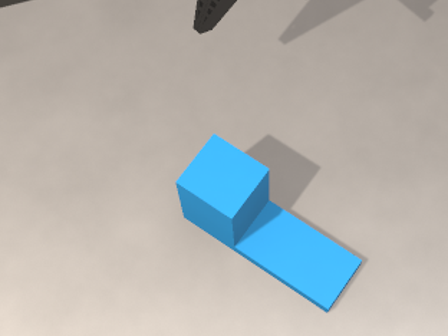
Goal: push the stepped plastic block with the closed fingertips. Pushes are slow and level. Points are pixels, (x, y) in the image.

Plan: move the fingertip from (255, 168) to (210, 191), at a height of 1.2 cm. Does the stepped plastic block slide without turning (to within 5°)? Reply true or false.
false
